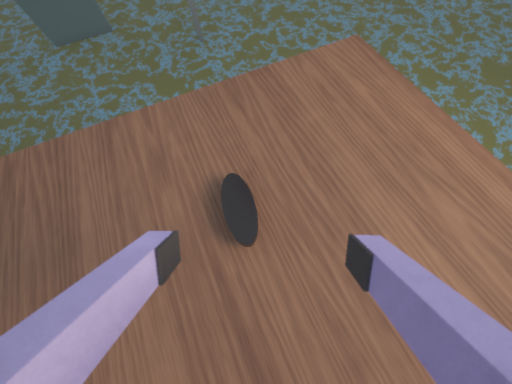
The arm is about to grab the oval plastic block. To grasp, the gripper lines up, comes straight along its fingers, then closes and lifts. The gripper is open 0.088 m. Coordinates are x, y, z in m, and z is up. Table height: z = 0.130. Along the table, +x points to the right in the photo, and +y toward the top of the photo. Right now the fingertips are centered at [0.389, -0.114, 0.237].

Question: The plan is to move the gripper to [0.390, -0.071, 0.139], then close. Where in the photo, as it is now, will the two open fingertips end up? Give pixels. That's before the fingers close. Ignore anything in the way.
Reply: [222, 216] and [304, 218]

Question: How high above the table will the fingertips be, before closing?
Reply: 0.009 m

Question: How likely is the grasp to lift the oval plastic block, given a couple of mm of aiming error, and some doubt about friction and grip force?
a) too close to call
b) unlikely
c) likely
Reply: a

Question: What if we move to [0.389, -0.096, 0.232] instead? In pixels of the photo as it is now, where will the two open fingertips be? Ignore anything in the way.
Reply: [187, 216] and [337, 219]

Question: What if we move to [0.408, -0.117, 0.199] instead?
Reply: [226, 257] and [353, 260]

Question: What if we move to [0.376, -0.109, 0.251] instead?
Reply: [144, 231] and [327, 235]

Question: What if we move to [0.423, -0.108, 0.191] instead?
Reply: [249, 245] and [367, 248]

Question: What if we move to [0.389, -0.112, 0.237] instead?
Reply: [180, 243] and [345, 246]

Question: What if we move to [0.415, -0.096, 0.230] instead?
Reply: [232, 216] and [380, 218]

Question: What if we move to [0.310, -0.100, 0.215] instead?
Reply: [80, 229] and [209, 231]
